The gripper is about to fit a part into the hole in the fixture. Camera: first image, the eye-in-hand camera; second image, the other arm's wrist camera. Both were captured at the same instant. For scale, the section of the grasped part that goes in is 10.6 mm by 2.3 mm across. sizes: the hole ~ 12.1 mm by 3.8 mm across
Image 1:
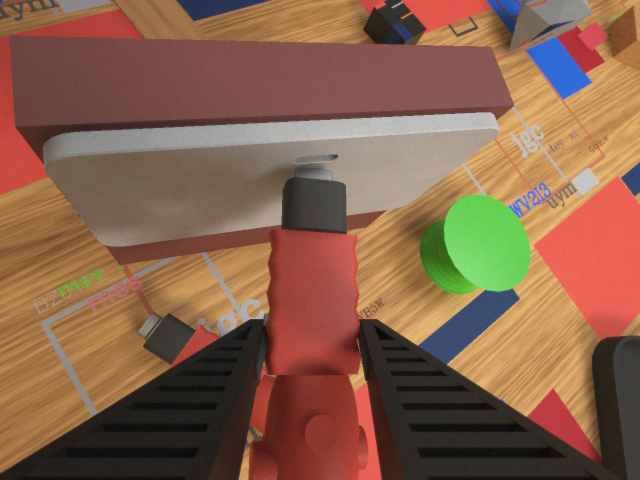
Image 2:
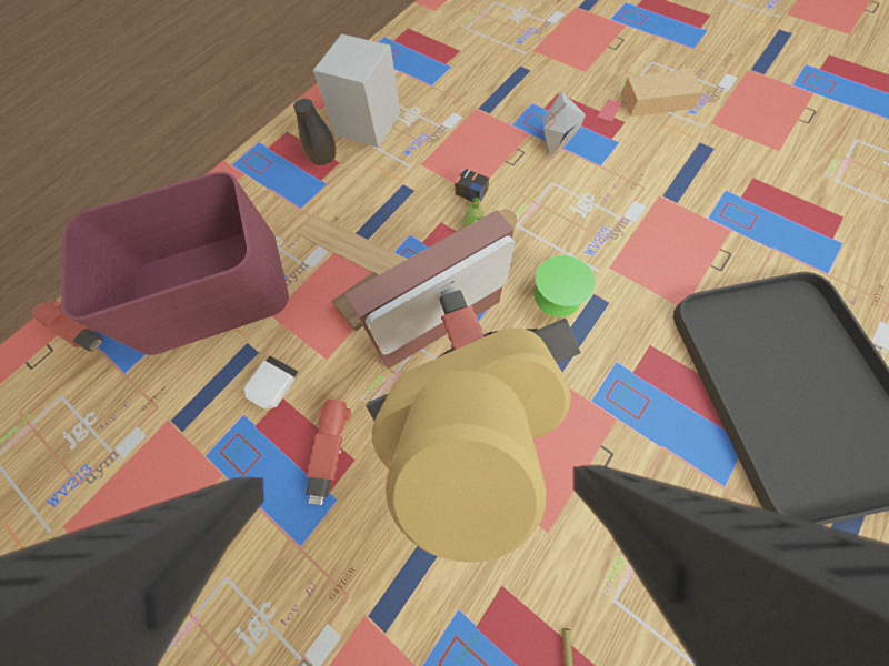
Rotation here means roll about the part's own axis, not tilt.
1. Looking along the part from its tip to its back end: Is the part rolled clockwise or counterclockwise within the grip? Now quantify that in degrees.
counterclockwise, 14°
